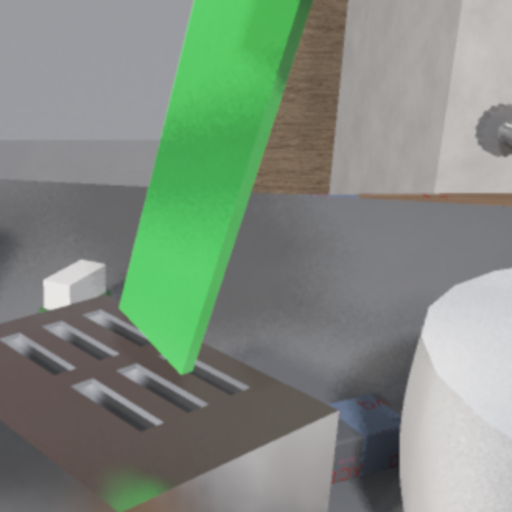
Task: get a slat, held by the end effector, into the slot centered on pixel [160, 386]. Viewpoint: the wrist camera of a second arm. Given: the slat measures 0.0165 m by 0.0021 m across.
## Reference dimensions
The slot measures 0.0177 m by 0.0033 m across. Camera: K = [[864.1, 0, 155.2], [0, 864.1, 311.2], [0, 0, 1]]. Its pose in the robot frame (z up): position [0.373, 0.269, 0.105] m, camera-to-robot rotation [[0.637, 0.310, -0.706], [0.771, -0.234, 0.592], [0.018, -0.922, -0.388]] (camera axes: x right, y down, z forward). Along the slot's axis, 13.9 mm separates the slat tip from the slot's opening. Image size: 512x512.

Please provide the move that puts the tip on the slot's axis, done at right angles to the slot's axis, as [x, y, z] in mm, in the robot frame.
[-7.6, 7.9, 0.0]

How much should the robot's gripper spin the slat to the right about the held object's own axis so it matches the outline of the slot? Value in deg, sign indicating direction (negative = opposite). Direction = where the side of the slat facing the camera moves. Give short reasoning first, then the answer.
Across its tip, its midline runs from (124, 307) to (186, 373)
Matched to the slot, that would run from (123, 307) to (188, 373)
So it's rolled about 2° to the left
Final answer: 2

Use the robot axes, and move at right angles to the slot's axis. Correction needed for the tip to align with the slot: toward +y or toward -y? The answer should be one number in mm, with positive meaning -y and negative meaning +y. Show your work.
Move to the right ≈ 1.2 mm, along [0.65, 0.76, 0.00]
Move away from the viewer ≈ 10.9 mm, along [-0.76, 0.65, 0.00]
y: 1.2 × 0.76 + 10.9 × 0.65 = 8.0 mm
Final answer: -8.0

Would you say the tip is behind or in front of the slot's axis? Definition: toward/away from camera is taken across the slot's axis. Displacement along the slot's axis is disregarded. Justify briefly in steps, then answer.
Tip at (154, 339), slot at (160, 386)
Gap along the axis ≈ 13.9 mm
Pushed straight in, it lands at (152, 419)
Its miss has a component of 32.4 px toward the viewer
Scale that way ≈ 2.96 px/mm
Offset = 32.4 / 2.96 = 10.9 mm
Final answer: In front

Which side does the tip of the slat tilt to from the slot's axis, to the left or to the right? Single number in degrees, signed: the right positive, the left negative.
-12

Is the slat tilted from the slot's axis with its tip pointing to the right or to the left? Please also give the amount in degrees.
Left, 12°

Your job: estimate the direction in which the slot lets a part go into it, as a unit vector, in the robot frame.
[0.00, 0.00, -1.00]

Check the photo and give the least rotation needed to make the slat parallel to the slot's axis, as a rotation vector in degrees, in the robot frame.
[0, -18, 0]

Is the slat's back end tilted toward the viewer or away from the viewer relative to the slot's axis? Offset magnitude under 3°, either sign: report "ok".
Toward

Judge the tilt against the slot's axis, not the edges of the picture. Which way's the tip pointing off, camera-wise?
Away from the camera.
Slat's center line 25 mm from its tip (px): (194, 198)
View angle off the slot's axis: 62°
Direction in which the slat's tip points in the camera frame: [-0.21, 0.78, 0.59]
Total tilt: 18°
